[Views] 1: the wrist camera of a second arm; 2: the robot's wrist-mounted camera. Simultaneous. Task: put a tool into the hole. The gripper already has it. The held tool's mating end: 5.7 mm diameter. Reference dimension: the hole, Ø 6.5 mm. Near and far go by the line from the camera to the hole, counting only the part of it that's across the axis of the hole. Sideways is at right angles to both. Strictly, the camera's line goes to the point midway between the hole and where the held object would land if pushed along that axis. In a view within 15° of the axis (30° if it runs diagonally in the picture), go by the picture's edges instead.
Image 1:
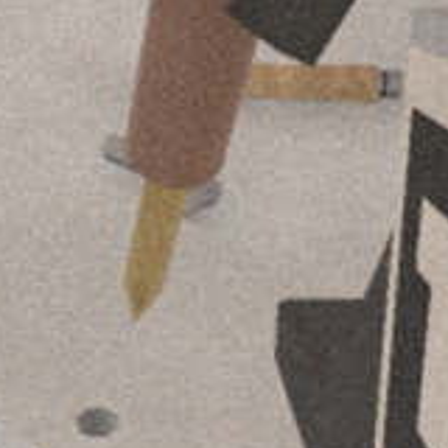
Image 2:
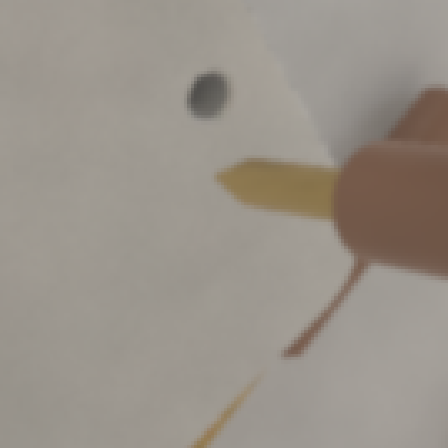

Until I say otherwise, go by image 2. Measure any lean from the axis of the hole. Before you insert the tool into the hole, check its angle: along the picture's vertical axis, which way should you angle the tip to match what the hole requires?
Up
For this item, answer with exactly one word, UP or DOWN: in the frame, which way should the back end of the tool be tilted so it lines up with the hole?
DOWN
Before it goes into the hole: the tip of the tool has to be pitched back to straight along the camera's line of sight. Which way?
Toward the lens
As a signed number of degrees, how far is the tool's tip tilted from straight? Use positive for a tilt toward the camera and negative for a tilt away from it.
-10°
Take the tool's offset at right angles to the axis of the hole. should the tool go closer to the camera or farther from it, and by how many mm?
farther from the camera, 3.2 mm
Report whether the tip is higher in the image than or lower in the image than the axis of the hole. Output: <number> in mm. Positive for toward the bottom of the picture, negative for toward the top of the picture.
8.1
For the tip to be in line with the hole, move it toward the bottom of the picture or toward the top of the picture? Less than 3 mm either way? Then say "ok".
up
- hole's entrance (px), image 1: (97, 418)
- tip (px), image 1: (135, 318)
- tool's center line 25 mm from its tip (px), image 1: (162, 200)
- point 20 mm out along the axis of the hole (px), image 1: (98, 312)
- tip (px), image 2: (216, 176)
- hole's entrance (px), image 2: (210, 97)
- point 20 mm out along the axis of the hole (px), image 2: (298, 145)
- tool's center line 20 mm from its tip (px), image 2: (306, 190)
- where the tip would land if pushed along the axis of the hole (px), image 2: (162, 142)
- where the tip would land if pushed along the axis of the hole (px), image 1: (133, 387)
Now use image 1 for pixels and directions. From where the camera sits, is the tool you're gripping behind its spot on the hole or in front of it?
Behind
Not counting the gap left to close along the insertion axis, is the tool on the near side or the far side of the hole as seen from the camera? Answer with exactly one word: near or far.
far
